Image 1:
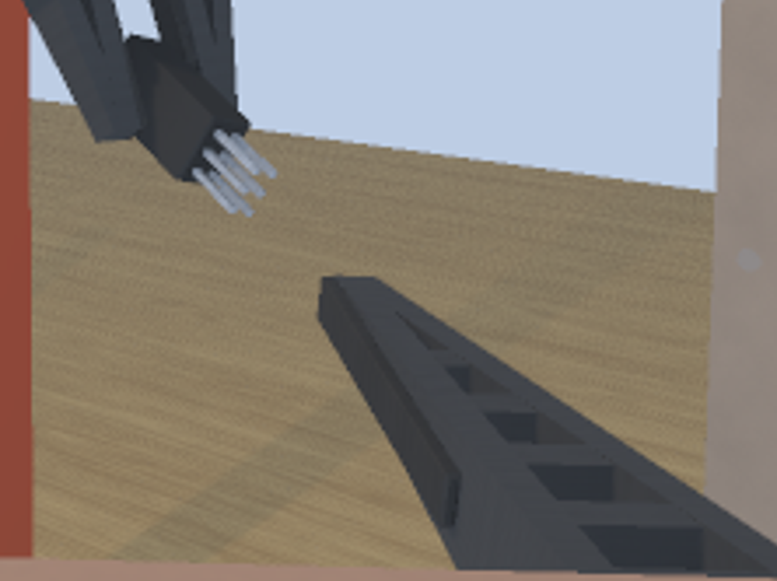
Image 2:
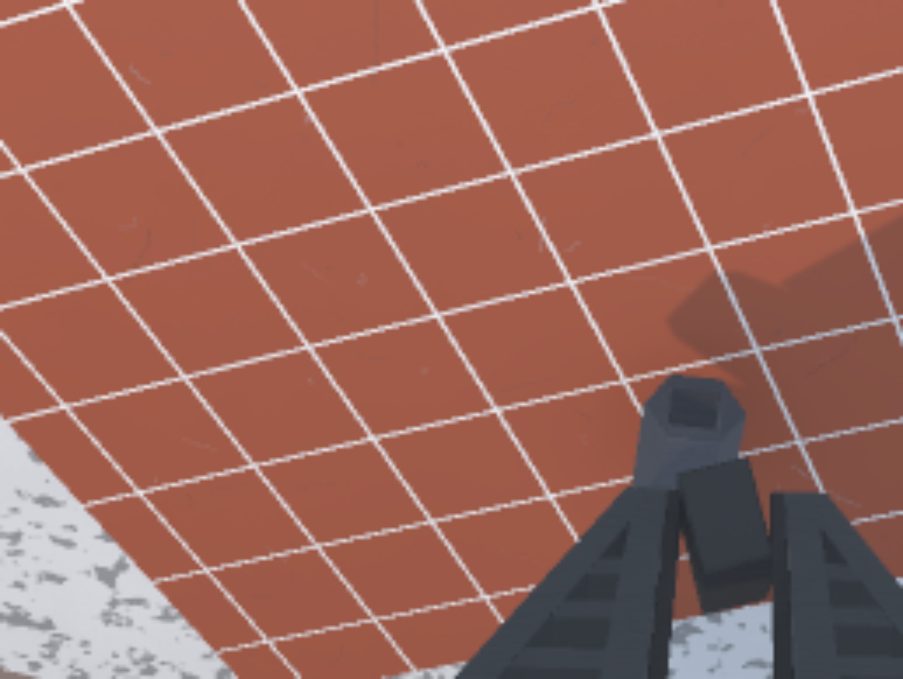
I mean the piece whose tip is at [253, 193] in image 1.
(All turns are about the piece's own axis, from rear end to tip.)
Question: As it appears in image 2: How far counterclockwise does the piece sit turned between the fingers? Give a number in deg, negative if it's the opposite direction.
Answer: 16
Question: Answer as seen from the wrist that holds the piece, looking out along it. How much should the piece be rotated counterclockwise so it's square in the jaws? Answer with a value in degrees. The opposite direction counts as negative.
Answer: -16
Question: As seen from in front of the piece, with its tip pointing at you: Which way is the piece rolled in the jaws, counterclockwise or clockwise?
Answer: Clockwise
